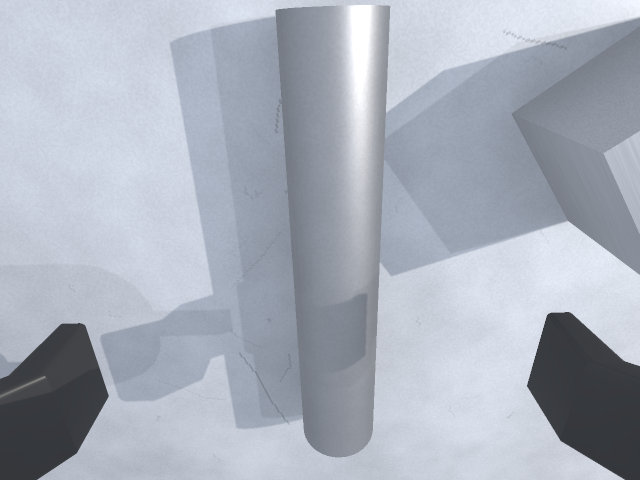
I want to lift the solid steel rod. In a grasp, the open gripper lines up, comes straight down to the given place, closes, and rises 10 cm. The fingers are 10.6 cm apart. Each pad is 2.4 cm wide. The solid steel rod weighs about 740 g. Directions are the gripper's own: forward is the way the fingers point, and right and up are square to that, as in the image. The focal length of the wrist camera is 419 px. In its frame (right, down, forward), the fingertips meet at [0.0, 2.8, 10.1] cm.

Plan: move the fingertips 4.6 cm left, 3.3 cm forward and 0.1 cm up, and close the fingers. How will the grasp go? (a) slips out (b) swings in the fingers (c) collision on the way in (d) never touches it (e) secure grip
c

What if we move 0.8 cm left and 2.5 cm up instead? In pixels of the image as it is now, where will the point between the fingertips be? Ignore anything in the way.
[279, 270]

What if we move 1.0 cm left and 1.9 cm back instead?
[271, 424]

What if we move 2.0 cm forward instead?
[317, 309]
